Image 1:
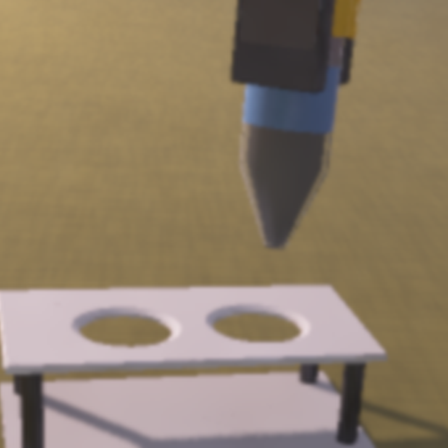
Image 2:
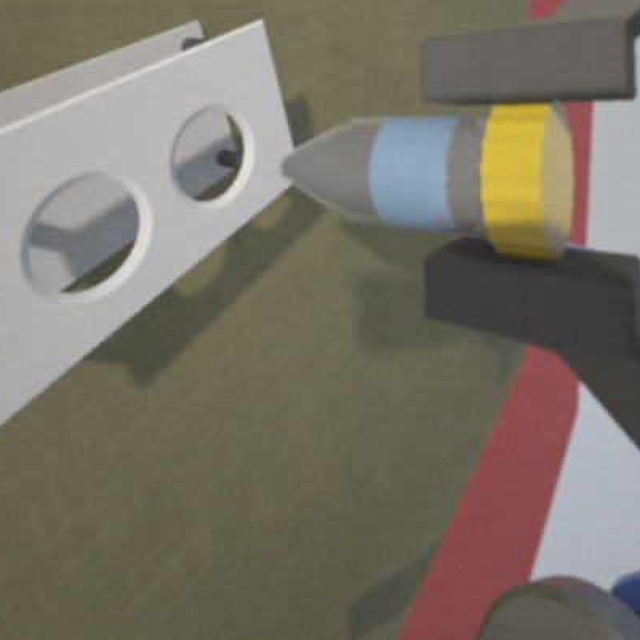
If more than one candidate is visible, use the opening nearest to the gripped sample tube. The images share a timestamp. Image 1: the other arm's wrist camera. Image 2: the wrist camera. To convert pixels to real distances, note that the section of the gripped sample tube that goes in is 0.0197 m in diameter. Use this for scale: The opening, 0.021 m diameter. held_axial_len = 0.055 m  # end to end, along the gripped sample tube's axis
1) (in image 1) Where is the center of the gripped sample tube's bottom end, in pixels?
x=275, y=247

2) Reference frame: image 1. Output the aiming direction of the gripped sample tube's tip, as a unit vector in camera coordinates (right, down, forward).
[-0.11, 0.94, 0.33]

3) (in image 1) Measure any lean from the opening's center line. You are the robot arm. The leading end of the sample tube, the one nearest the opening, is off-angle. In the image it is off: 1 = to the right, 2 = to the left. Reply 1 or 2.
2

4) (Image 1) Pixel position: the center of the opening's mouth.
x=258, y=323

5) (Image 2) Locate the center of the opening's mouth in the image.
x=215, y=157

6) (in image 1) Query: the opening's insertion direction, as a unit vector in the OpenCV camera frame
[-0.08, 0.90, 0.43]

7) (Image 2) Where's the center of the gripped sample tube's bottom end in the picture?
x=285, y=166

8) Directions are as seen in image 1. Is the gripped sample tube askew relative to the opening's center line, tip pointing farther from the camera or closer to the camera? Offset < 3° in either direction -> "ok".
closer

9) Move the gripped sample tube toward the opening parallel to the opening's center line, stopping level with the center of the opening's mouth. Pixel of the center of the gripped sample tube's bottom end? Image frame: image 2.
x=225, y=154

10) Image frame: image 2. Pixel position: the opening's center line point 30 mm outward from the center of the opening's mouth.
x=320, y=178

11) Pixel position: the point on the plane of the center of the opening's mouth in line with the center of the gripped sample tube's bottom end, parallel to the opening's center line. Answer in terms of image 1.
x=269, y=323

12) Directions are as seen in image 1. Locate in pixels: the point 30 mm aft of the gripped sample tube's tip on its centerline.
x=289, y=110
